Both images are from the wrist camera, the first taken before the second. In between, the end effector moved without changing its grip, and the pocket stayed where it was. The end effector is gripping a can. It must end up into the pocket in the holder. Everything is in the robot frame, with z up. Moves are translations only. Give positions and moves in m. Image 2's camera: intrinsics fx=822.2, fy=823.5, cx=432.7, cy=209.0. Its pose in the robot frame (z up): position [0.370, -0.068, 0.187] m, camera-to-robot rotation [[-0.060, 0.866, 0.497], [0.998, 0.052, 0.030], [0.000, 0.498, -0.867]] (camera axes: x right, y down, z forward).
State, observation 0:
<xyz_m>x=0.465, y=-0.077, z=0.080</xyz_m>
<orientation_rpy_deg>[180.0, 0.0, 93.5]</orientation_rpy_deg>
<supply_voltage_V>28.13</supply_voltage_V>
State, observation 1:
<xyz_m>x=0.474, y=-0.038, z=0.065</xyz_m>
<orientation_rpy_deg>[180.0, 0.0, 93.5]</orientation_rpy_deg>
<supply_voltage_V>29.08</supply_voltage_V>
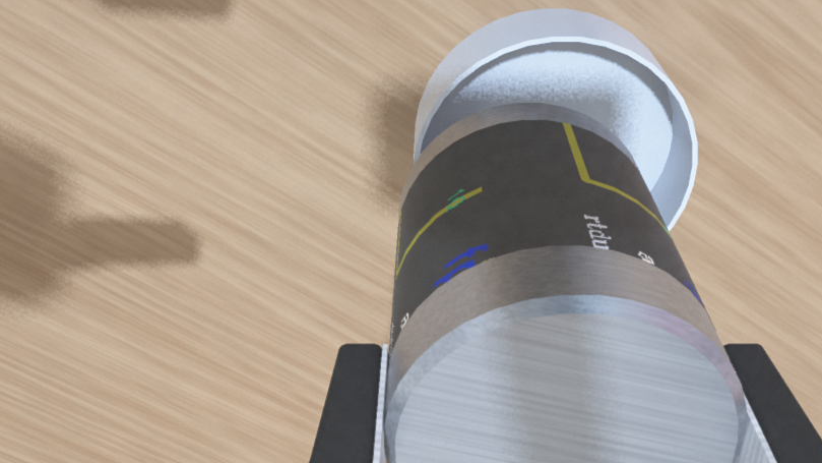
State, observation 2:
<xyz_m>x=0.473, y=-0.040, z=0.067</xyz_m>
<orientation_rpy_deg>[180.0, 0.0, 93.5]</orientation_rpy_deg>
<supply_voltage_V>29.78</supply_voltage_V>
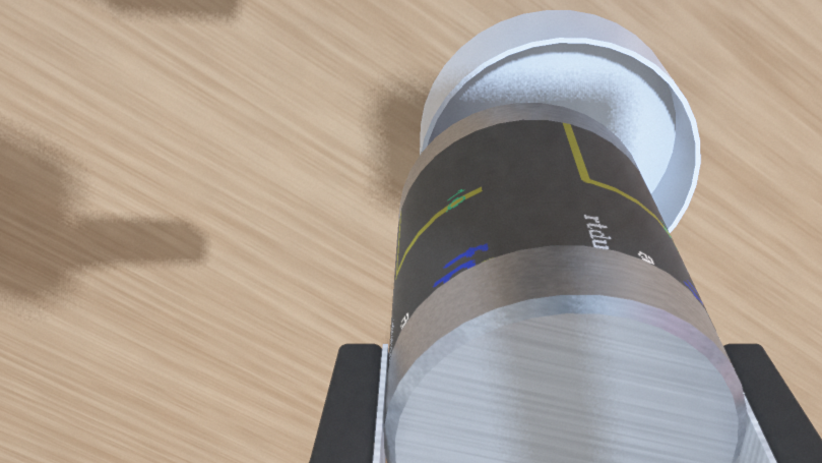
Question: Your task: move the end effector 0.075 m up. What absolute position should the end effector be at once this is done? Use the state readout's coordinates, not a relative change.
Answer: x=0.473, y=-0.040, z=0.142
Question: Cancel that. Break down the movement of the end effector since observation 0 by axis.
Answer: x=0.008, y=0.037, z=-0.013
